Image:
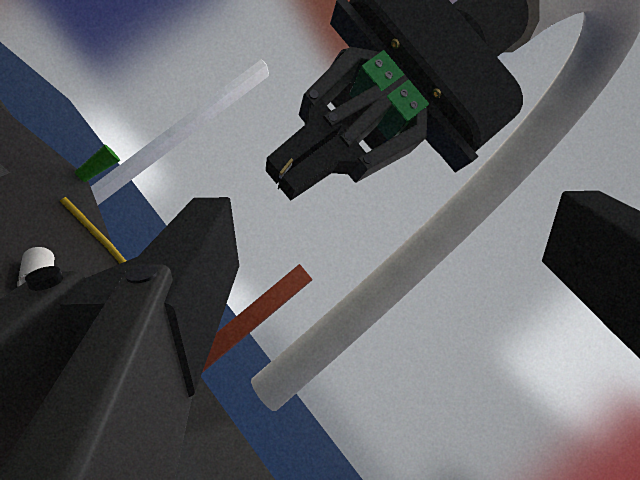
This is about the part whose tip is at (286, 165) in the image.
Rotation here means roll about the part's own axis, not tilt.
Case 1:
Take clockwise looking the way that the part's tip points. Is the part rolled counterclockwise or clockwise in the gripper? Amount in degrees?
Clockwise, 12.6 degrees
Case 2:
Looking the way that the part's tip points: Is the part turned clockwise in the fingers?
Yes
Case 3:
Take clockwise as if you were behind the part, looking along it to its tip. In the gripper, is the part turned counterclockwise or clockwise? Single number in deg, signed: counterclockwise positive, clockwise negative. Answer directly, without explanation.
-12.6
